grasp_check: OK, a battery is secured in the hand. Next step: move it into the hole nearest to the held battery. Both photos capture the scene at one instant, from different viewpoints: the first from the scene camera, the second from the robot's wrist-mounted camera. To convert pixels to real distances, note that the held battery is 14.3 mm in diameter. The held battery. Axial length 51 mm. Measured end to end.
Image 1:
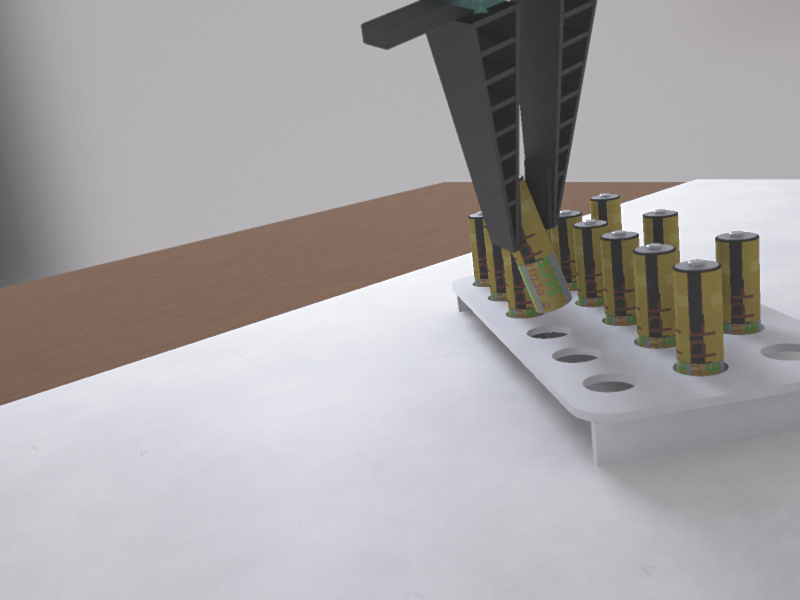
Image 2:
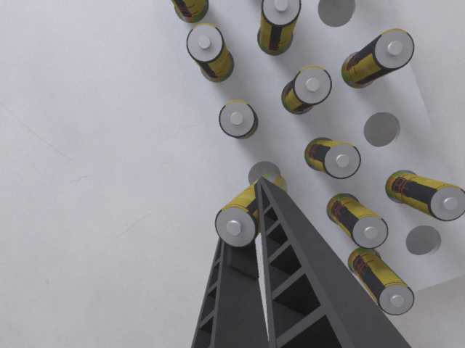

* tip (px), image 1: (554, 304)
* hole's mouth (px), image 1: (548, 331)
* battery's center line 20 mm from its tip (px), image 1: (534, 257)
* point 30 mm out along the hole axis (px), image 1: (542, 255)
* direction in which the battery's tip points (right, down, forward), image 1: [0.41, 0.89, 0.23]
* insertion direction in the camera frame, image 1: [0.12, 0.96, 0.25]
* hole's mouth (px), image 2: (264, 177)
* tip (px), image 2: (272, 187)
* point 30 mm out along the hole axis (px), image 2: (267, 189)
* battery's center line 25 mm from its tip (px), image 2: (257, 203)
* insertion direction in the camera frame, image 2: [0.08, -0.14, 0.99]
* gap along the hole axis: 11.4 mm
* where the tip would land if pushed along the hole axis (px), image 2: (271, 182)
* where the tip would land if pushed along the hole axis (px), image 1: (556, 333)

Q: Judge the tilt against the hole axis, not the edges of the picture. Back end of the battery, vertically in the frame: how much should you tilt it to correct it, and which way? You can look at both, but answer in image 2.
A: 4°, up

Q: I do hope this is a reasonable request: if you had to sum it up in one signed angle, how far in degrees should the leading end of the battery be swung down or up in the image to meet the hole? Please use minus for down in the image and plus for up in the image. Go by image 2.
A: -4°

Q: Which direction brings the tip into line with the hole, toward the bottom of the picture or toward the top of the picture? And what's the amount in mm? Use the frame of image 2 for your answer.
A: 2.7 mm up

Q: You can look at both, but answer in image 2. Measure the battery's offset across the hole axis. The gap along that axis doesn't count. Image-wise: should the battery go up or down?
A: Up

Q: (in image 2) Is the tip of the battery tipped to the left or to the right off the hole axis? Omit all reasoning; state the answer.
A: right

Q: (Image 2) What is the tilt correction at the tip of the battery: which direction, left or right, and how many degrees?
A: Left, 16°
